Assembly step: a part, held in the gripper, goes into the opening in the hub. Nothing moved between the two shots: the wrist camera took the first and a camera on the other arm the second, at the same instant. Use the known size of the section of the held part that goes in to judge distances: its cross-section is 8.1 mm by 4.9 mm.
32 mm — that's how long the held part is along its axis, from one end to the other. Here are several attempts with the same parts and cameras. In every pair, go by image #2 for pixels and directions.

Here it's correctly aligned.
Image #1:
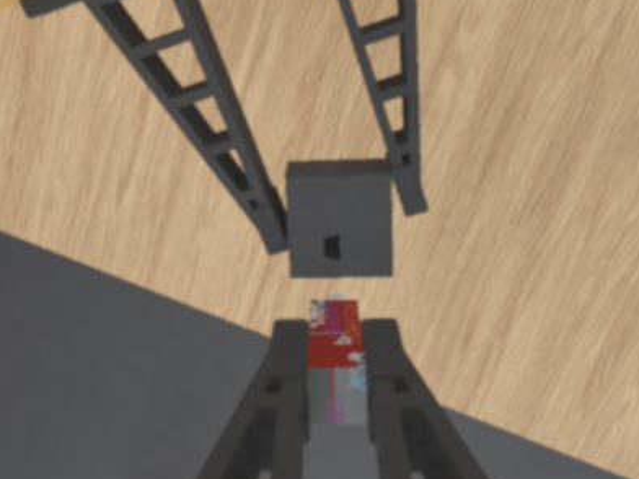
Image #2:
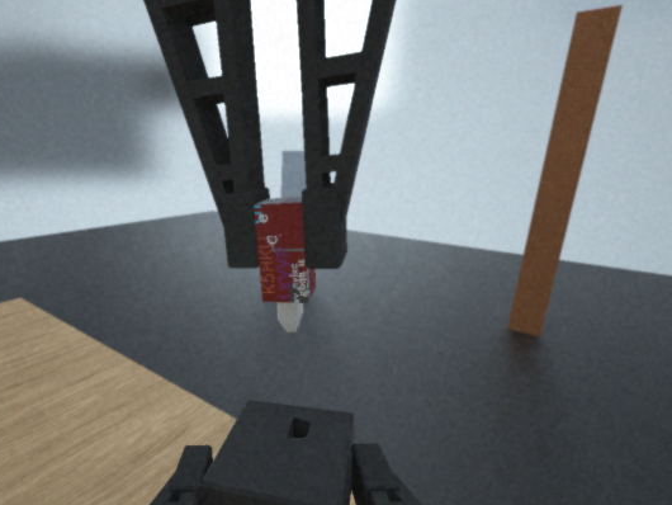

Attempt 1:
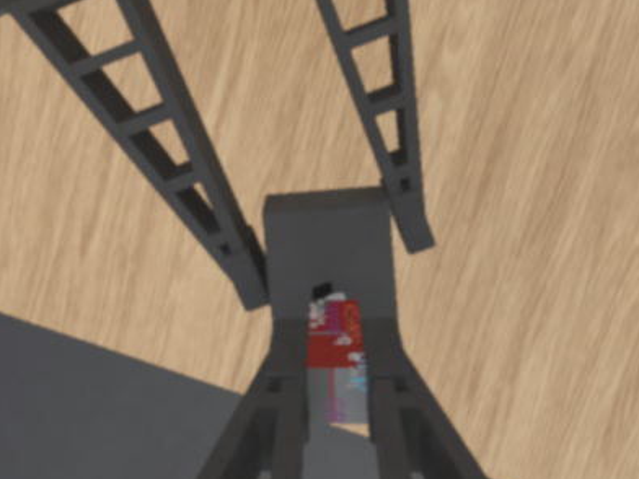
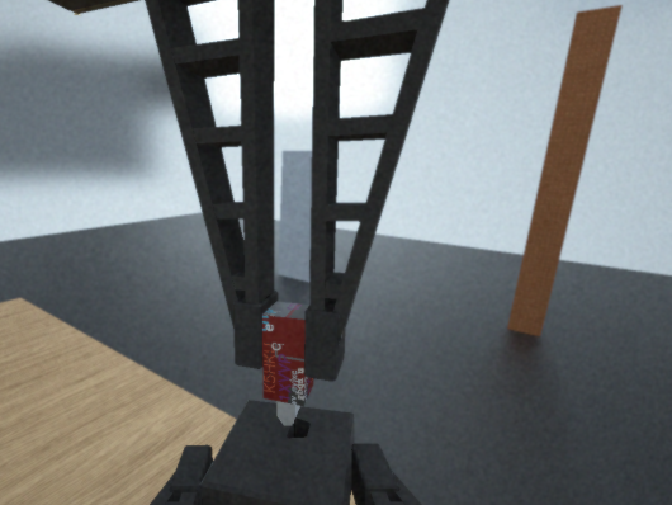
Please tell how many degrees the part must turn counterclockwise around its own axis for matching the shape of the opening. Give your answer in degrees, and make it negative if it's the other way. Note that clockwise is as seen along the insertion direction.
2
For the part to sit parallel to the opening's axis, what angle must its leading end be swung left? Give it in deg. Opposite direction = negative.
-4
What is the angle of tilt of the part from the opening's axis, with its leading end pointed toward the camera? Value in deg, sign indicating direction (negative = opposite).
3
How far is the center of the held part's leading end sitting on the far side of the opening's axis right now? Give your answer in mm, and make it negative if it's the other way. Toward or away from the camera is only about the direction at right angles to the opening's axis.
0.7

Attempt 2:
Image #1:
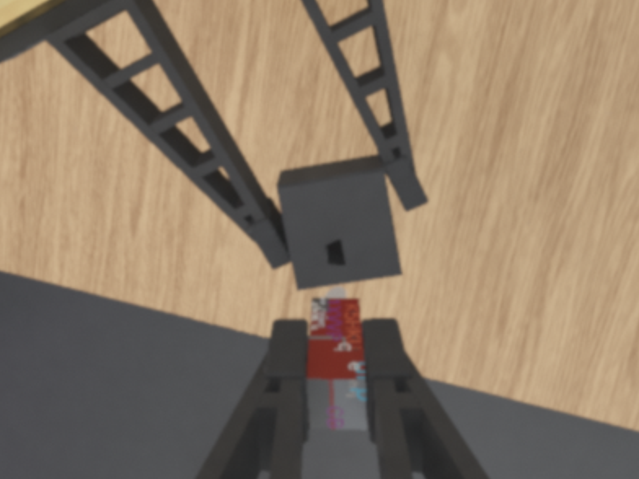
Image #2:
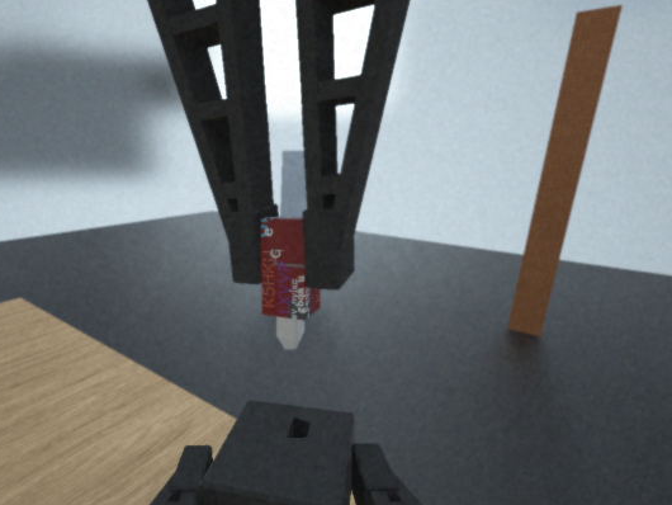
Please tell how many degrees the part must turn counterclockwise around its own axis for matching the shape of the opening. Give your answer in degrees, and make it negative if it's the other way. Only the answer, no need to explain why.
8
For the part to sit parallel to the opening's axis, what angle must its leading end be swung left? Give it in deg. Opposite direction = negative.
-4
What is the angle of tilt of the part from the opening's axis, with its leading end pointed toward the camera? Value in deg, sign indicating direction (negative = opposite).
6
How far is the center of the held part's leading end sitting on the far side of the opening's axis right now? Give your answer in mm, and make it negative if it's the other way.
-1.8

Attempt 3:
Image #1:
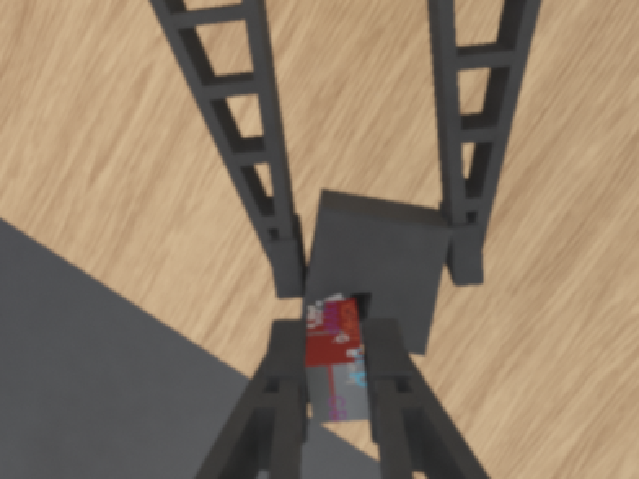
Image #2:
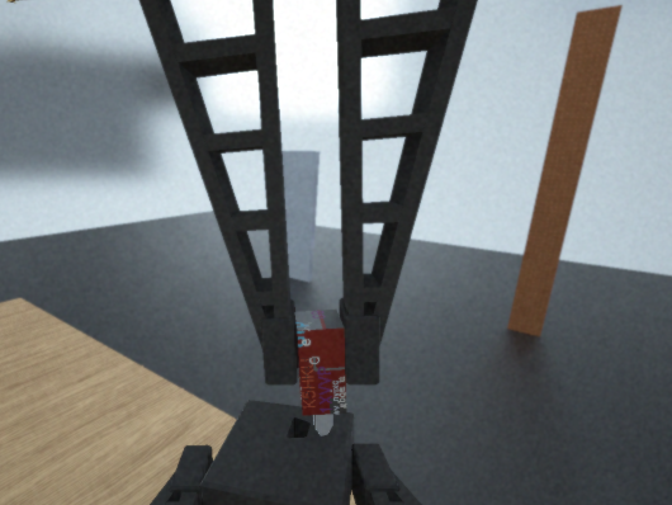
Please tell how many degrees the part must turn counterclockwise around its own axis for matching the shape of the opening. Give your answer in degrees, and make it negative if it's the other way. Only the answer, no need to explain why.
-16
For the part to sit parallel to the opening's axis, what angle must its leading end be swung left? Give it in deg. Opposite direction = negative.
0
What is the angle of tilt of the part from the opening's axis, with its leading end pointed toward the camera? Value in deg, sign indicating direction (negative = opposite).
0
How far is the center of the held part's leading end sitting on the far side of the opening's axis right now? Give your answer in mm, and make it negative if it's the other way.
-1.3

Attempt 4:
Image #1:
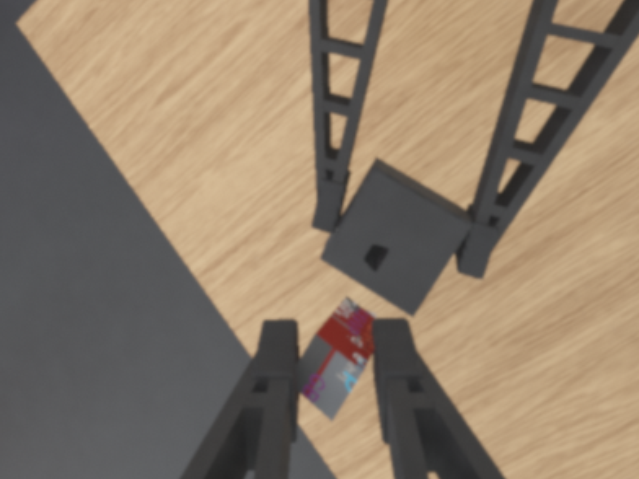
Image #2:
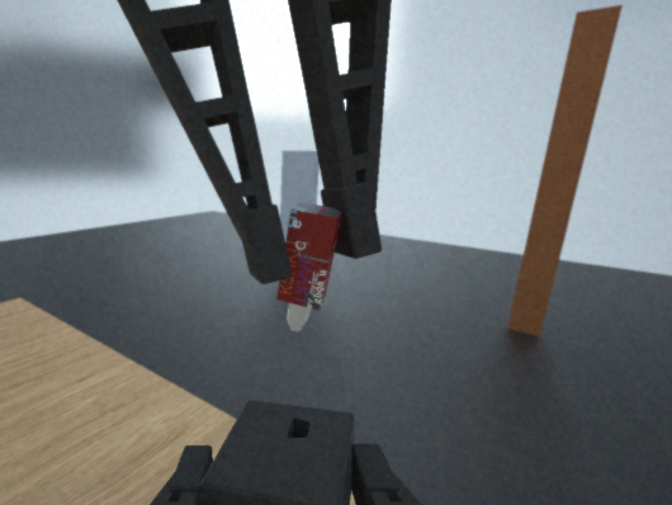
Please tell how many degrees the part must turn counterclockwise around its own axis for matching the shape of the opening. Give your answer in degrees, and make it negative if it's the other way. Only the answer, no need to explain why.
0
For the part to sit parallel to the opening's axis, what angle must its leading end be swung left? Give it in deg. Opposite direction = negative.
-12
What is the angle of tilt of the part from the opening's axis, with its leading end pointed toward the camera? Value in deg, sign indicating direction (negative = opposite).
-4
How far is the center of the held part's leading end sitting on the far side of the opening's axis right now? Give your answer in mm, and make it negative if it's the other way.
5.3

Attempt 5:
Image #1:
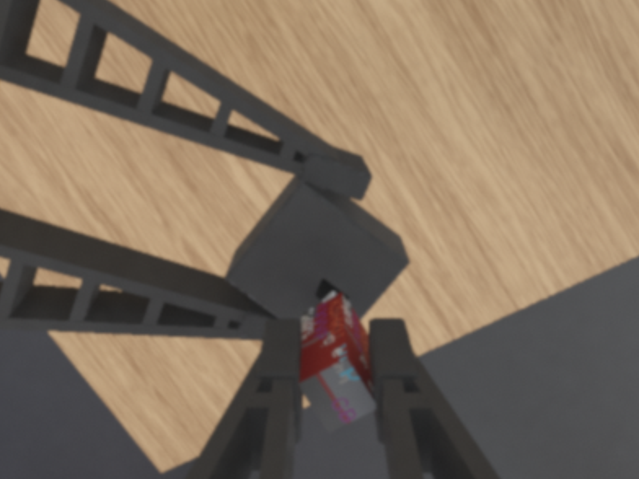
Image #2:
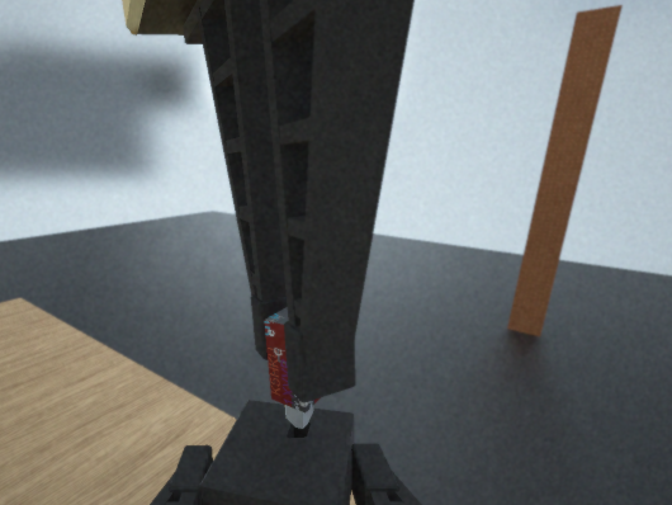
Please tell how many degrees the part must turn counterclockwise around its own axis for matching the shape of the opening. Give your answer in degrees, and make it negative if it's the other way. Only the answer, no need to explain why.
21
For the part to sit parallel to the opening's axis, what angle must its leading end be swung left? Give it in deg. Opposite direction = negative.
0
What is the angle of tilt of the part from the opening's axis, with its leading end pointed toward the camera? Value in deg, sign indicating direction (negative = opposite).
0
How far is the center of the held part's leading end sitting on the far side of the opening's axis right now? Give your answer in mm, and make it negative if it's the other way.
1.3
